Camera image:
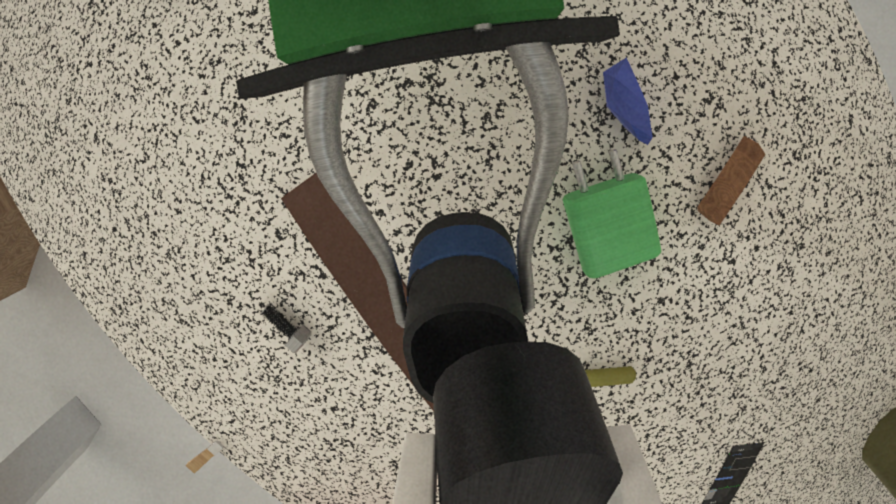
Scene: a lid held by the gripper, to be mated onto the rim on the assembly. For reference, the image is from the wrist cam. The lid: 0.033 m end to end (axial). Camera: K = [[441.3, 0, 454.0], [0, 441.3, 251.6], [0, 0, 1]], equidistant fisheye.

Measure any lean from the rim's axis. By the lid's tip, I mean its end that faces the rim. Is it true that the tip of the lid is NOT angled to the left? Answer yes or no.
no
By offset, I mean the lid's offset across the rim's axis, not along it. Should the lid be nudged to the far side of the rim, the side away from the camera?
No
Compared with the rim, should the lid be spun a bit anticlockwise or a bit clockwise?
anticlockwise
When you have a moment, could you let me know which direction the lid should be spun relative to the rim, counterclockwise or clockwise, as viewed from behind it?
Counterclockwise
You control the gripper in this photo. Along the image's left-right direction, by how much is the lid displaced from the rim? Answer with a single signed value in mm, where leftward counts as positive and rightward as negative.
-11.0 mm
